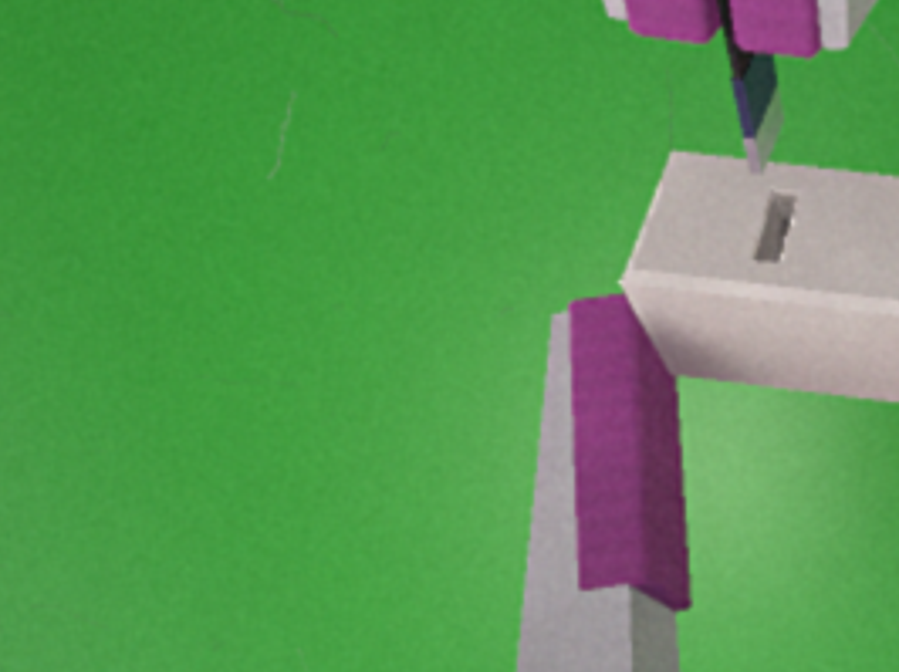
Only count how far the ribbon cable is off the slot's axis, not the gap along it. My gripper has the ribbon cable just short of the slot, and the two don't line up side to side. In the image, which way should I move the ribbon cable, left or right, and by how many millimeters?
Left, 1 mm
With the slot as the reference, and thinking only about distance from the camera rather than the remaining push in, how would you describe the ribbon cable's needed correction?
Closer to the camera
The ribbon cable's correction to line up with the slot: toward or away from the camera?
Toward
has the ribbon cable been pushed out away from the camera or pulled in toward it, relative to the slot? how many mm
pushed out away from the camera, 2 mm
